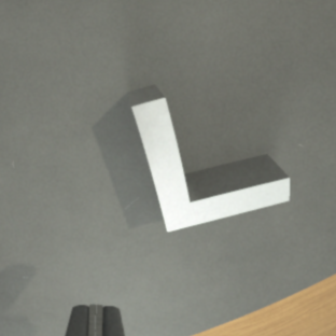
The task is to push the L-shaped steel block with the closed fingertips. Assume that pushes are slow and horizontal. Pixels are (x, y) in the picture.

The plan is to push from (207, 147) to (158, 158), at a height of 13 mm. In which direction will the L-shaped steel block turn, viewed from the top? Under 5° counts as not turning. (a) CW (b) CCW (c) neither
b
